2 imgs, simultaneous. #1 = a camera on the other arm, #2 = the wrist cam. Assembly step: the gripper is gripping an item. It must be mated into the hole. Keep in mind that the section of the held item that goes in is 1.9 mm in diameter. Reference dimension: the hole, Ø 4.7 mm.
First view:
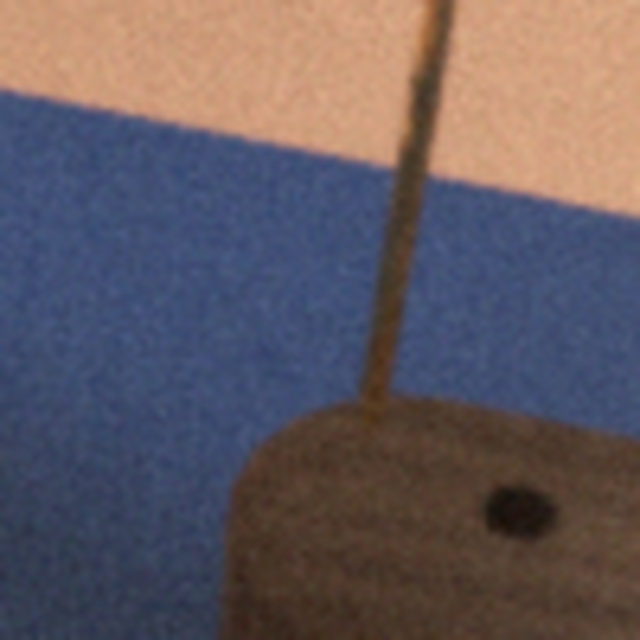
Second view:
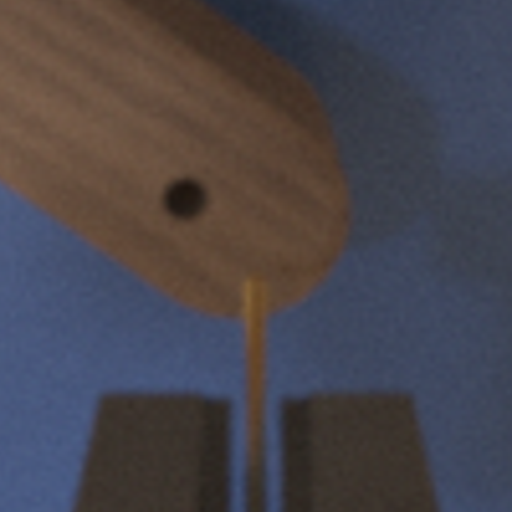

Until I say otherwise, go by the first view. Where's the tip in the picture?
[366, 433]

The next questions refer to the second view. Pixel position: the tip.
[256, 272]

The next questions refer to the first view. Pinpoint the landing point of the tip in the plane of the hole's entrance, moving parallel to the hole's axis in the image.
[363, 463]

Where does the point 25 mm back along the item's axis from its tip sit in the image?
[424, 96]

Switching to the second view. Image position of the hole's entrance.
[185, 199]

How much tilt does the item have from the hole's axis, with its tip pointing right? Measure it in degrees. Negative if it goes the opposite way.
3

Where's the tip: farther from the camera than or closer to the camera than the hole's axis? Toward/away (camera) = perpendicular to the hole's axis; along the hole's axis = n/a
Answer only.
farther

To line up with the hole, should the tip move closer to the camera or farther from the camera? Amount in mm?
closer, 8 mm

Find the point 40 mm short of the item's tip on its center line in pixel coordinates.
[256, 464]

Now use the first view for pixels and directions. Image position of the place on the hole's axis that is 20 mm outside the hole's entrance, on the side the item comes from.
[557, 255]

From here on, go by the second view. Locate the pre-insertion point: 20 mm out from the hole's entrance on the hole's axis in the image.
[190, 278]

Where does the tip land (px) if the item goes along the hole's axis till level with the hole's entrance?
[254, 263]

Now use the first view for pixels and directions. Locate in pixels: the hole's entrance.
[519, 512]

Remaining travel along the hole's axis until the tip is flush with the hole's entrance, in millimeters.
2 mm

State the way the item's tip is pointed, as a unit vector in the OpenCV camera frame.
[-0.11, 0.74, 0.67]

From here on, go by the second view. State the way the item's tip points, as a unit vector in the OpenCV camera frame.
[0.00, -0.31, 0.95]

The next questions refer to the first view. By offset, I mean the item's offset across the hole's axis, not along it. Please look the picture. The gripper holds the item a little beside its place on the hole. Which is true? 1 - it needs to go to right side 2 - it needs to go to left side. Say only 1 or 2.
1
